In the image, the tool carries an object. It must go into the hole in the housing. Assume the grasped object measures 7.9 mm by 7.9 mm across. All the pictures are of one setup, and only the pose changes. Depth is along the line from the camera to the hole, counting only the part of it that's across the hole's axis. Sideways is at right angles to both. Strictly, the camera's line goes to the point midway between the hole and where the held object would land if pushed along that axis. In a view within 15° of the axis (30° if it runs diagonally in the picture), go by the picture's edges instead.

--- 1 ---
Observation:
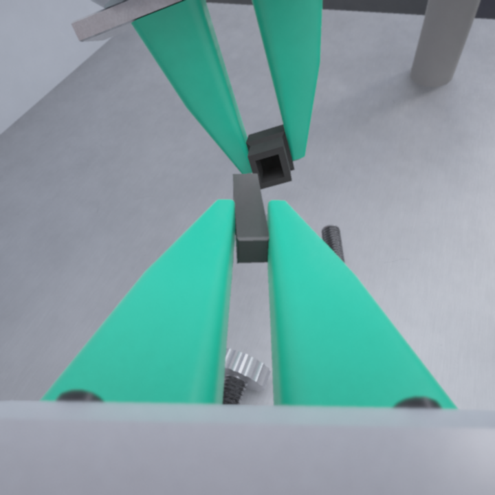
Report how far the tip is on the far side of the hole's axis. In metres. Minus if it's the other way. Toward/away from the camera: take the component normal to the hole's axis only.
+0.0037
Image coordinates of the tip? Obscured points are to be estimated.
[244, 184]
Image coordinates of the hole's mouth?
[270, 168]
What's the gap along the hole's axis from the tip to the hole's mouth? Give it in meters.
Hard to tell from nearly end-on: roughly 0.0060 to 0.0200 m. A side view would help.

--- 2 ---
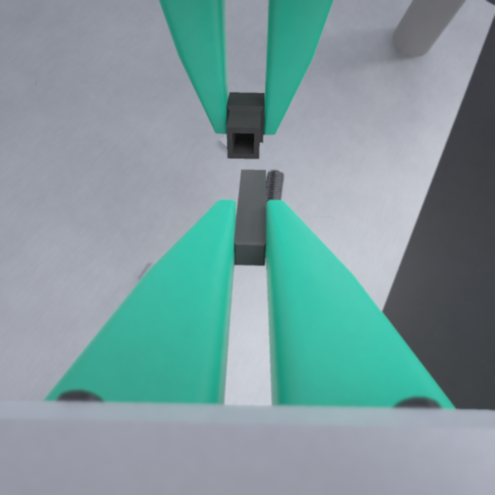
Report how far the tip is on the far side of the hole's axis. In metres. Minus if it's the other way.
+0.0001
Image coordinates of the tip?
[253, 179]
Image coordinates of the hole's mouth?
[243, 143]
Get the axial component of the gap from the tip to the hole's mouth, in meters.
0.0262 m

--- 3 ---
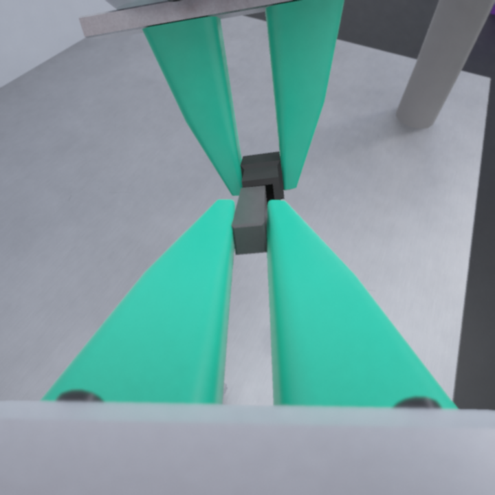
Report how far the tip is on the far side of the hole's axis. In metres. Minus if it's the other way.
-0.0006
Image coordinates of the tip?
[254, 197]
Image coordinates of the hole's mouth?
[262, 196]
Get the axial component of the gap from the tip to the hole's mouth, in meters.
0.0037 m

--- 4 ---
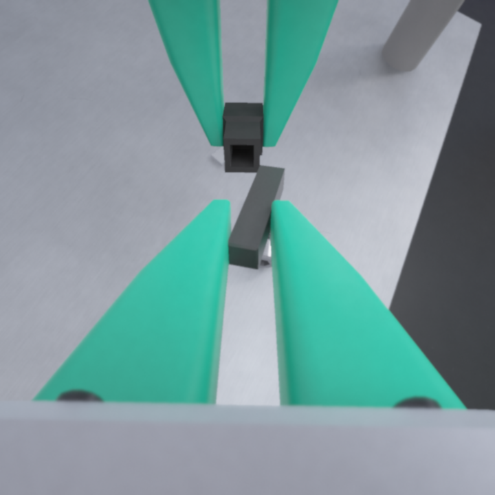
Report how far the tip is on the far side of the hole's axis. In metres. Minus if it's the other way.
+0.0013
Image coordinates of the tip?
[272, 176]
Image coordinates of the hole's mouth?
[242, 156]
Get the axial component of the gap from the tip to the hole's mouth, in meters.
0.0135 m

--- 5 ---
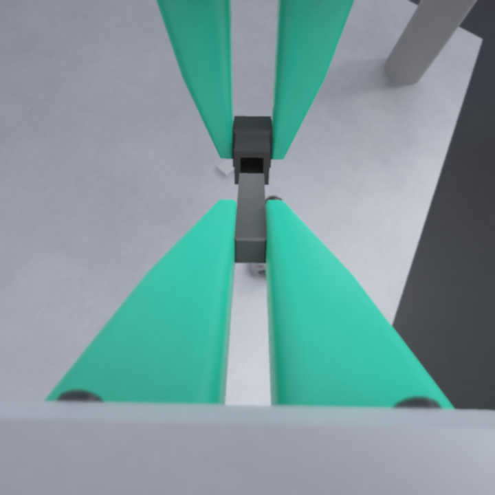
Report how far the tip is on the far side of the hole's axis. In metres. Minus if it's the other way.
0.0000
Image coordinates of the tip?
[251, 183]
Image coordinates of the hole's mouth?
[251, 168]
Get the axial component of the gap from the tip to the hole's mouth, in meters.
0.0121 m

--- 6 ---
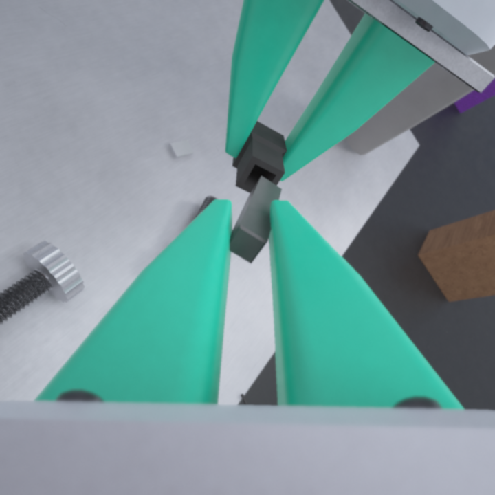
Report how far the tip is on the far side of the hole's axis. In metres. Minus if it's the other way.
+0.0013
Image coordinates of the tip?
[265, 191]
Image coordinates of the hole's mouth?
[259, 179]
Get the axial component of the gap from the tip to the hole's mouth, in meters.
0.0065 m

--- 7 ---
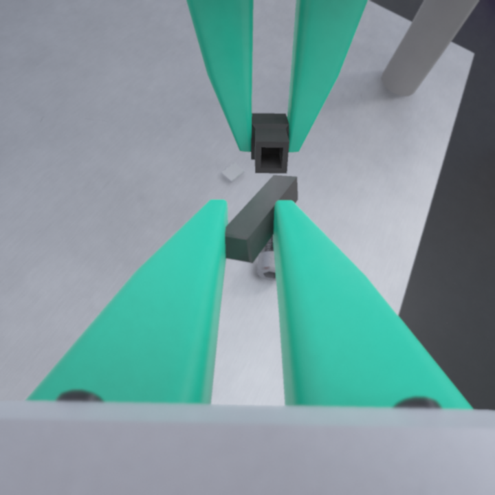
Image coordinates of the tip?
[286, 186]
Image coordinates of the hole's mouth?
[271, 158]
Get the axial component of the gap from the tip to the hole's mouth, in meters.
0.0259 m

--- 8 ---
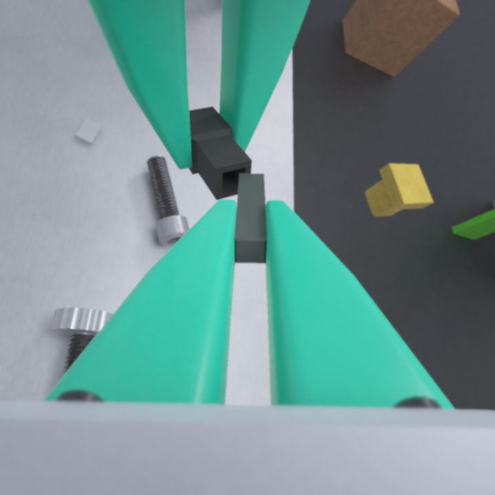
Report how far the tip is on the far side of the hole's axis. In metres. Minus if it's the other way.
+0.0031
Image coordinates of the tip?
[251, 183]
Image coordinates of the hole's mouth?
[233, 180]
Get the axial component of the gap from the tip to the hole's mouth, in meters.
0.0032 m
